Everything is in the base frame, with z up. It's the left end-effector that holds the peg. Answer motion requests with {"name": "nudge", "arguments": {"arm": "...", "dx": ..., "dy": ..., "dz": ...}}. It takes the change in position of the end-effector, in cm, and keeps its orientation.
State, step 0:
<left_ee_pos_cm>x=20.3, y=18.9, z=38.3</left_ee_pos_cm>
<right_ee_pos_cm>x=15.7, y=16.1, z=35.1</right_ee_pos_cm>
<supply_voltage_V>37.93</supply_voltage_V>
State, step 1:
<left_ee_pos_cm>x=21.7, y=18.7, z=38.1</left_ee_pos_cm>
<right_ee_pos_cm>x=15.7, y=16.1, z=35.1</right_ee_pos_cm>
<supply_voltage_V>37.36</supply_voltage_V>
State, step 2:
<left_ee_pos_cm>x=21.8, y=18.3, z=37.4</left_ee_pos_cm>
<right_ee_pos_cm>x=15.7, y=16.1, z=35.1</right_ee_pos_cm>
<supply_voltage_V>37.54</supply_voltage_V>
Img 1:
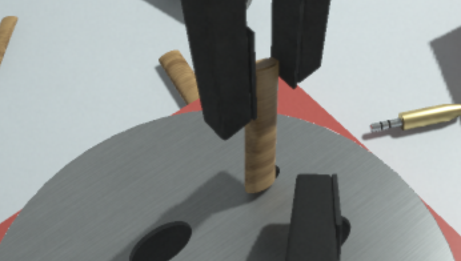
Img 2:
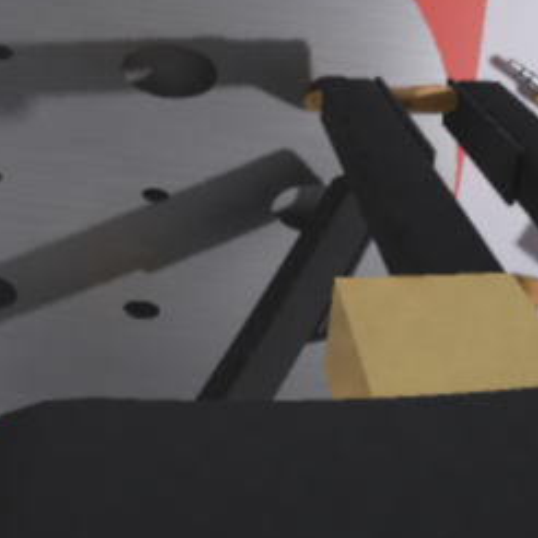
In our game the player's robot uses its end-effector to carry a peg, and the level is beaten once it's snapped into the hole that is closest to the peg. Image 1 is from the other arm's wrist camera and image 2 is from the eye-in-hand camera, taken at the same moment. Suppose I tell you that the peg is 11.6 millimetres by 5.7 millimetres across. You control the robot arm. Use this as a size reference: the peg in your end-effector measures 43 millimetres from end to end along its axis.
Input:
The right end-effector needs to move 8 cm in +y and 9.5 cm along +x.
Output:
{"name": "nudge", "arguments": {"arm": "right", "dx": 9.5, "dy": 8.0, "dz": 0.0}}
